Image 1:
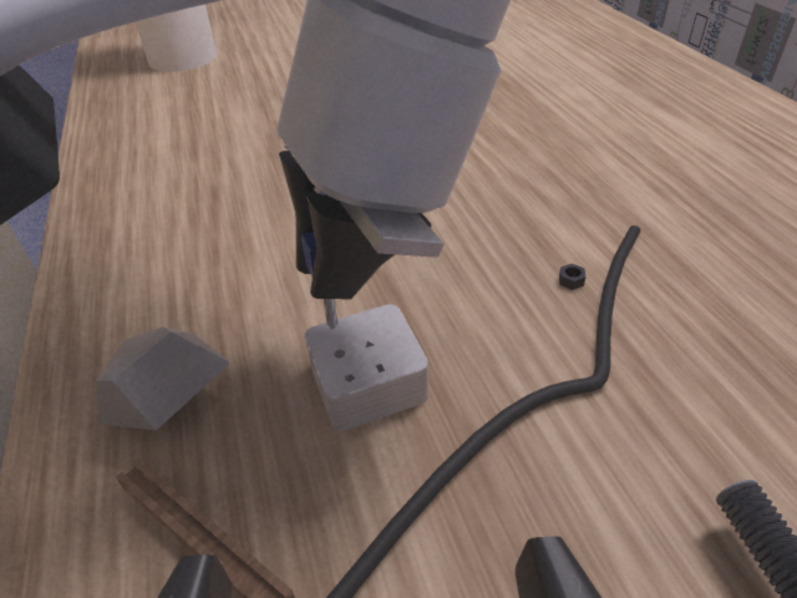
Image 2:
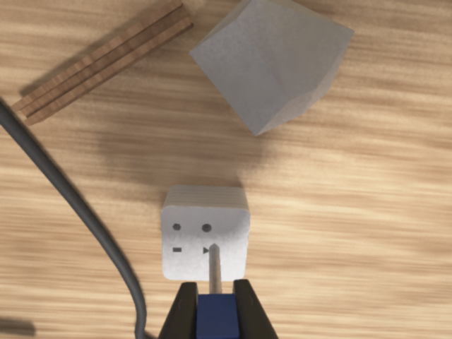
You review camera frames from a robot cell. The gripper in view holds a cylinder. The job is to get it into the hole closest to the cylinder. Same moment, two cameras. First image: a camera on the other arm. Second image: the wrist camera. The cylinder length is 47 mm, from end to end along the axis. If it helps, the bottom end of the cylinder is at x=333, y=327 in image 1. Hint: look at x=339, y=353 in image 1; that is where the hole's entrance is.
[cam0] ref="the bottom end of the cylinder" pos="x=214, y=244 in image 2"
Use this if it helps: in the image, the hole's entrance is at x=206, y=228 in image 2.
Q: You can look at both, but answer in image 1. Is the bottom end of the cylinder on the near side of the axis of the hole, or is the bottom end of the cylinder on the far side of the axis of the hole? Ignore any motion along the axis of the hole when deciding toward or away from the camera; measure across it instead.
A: far side
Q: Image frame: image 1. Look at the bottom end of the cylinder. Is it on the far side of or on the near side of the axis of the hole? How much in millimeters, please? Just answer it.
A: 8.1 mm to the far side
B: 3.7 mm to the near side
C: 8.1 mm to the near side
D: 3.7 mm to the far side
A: D
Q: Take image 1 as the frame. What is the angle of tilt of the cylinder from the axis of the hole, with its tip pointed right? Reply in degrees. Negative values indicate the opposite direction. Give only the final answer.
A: -2
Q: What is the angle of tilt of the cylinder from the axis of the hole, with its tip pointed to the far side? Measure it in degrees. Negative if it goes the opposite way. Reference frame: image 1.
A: -2
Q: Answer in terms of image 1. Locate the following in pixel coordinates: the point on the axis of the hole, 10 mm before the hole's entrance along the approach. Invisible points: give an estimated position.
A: x=336, y=338
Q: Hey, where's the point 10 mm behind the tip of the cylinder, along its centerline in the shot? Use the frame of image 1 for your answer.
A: x=330, y=310
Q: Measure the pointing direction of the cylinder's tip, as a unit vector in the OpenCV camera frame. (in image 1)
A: [0.03, 0.76, 0.66]
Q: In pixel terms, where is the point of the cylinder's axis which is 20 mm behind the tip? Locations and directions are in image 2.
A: x=215, y=279
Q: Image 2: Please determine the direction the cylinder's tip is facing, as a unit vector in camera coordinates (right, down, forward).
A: [-0.06, -0.41, 0.91]
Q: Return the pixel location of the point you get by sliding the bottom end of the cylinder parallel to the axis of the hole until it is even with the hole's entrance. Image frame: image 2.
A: x=214, y=227
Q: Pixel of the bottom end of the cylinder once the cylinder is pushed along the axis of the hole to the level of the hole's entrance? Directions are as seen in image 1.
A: x=336, y=348
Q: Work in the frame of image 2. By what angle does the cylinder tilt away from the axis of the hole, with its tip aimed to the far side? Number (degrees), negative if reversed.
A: -2
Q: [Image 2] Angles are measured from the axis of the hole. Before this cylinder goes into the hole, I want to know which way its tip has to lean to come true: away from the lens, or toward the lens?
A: Away from the lens
